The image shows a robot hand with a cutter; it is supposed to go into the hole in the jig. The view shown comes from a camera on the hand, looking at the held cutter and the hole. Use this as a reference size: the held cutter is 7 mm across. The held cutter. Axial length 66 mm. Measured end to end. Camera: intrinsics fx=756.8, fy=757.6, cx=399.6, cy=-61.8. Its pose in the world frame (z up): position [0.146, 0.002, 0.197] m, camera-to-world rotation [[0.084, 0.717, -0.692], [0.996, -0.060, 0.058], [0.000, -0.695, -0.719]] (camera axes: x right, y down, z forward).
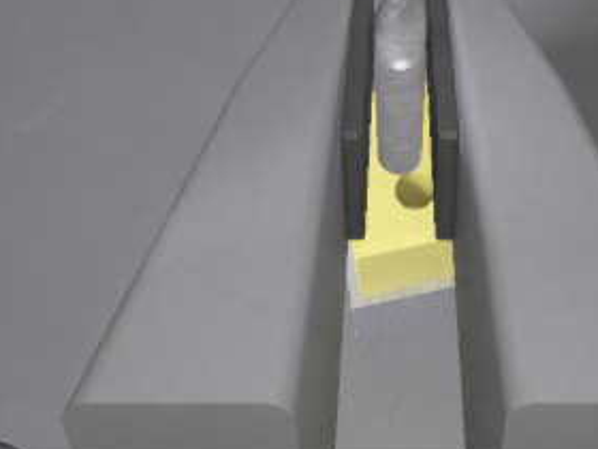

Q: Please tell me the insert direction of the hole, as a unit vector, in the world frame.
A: [0.00, 0.00, -1.00]
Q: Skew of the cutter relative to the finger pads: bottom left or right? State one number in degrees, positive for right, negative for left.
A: 0
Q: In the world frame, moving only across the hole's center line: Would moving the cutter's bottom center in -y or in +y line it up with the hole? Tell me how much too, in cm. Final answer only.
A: 0.43 cm +y
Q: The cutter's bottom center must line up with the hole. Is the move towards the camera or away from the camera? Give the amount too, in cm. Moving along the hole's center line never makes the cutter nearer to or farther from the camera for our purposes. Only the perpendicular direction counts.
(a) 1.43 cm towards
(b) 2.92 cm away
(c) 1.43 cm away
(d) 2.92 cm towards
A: c
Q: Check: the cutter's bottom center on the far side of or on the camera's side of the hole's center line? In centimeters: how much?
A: 1.43 cm to the camera's side
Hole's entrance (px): [414, 190]
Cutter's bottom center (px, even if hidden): [399, 156]
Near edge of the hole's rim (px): [414, 209]
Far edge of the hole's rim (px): [414, 171]
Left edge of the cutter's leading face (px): [381, 155]
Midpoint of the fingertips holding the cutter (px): [400, 2]
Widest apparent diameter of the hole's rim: 40 px
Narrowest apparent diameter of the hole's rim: 38 px
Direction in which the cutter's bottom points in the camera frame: [0.00, 0.69, 0.72]
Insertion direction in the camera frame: [0.00, 0.69, 0.72]
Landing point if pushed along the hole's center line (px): [399, 259]
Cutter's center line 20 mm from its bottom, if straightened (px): [399, 85]
